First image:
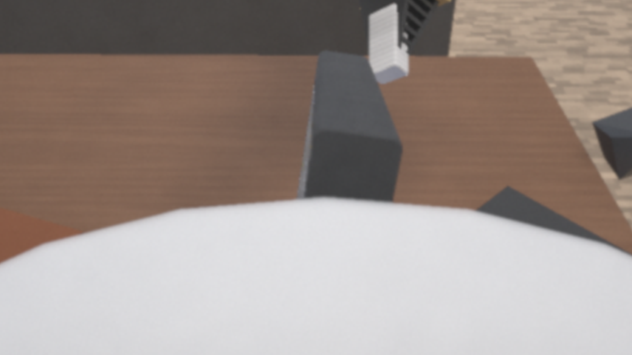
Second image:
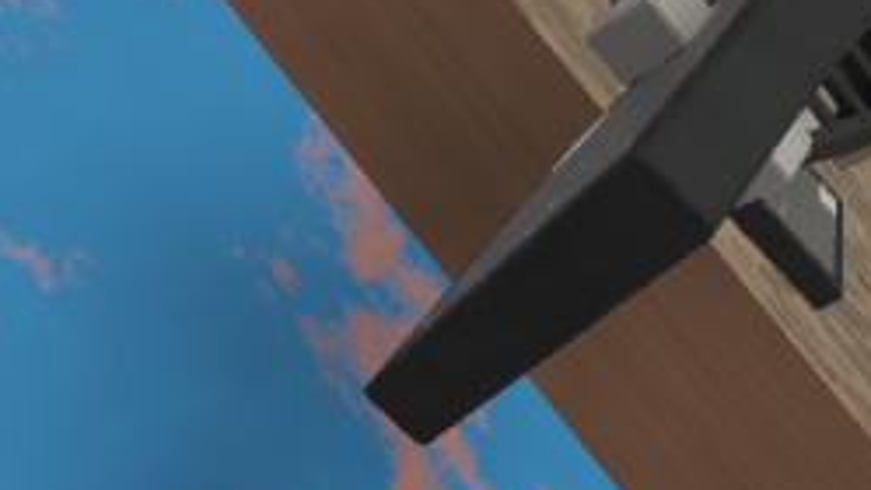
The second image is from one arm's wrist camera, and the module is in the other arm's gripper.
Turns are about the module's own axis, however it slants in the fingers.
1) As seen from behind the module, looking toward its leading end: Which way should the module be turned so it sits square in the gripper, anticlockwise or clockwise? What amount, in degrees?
9° anticlockwise

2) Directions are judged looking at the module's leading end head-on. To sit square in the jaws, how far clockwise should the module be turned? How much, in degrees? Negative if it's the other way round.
9
